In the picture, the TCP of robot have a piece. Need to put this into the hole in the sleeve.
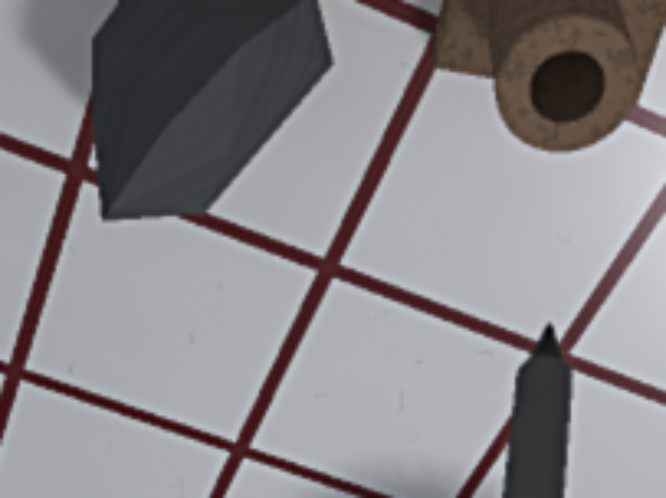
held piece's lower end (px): (549, 324)
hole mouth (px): (567, 87)
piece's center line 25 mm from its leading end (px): (536, 464)
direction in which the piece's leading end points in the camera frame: [0.18, -0.76, 0.63]
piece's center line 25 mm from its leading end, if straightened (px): (567, 445)
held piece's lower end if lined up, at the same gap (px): (600, 240)
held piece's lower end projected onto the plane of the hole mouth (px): (526, 164)
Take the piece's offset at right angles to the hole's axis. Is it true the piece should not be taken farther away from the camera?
Yes
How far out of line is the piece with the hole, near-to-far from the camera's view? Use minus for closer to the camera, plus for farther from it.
+10.9 mm
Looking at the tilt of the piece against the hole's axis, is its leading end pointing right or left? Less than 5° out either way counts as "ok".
right
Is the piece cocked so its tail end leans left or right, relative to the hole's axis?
left
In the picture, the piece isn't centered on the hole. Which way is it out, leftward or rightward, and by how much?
Leftward, 8.1 mm
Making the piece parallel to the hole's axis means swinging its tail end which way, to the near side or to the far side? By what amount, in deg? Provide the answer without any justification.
near side, 6°
